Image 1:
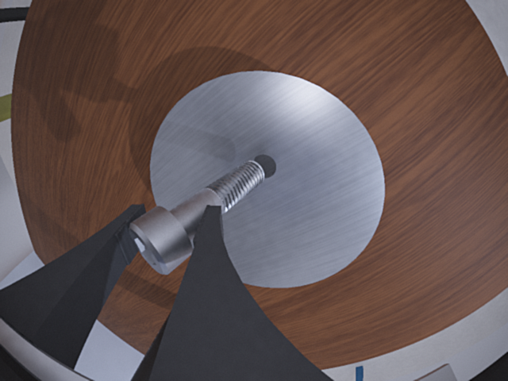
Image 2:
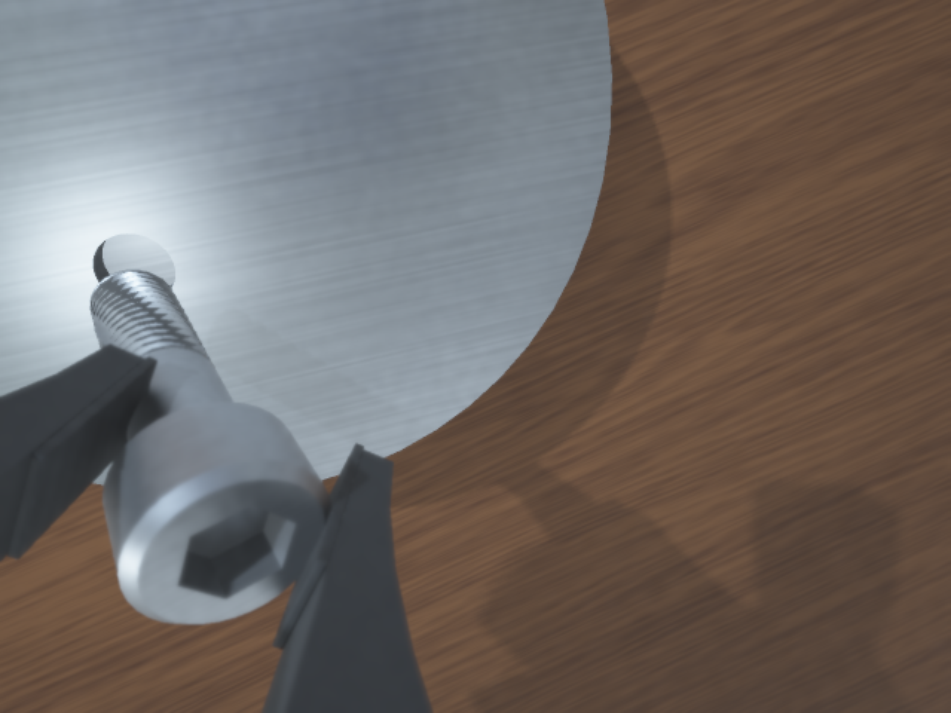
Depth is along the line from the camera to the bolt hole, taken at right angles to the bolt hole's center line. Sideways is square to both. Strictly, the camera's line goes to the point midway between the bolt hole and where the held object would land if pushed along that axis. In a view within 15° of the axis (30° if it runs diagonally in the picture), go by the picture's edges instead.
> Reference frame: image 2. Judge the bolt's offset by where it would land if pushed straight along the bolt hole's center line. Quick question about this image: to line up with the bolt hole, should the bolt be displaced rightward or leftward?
It should be displaced leftward.

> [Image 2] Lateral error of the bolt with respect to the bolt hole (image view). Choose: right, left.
Right

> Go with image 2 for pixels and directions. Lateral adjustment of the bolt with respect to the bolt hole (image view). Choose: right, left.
Left

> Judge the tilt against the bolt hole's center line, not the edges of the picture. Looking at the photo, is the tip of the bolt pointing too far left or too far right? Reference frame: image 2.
It's pointing too far left.

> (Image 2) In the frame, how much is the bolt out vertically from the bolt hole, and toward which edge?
2 mm, toward the bottom edge

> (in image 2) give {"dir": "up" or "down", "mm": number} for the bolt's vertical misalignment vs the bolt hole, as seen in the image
{"dir": "down", "mm": 2}

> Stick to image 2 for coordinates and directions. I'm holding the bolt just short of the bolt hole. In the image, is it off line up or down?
down

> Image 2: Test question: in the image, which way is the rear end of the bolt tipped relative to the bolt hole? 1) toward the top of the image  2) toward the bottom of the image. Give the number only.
2

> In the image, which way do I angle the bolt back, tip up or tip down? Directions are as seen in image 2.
Tip down
